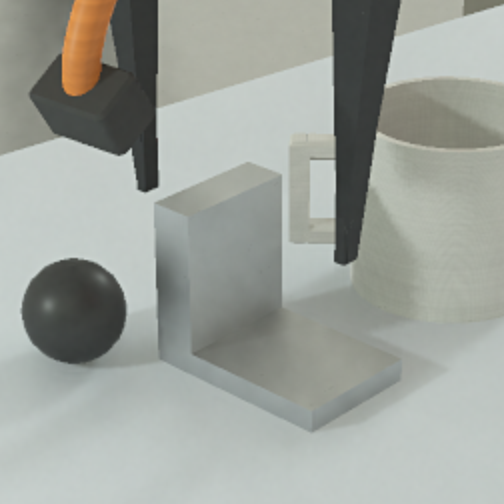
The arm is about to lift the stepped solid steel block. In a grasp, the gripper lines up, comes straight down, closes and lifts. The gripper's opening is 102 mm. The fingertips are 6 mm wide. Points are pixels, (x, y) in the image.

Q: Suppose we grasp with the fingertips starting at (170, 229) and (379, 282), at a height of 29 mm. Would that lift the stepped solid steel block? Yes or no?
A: No
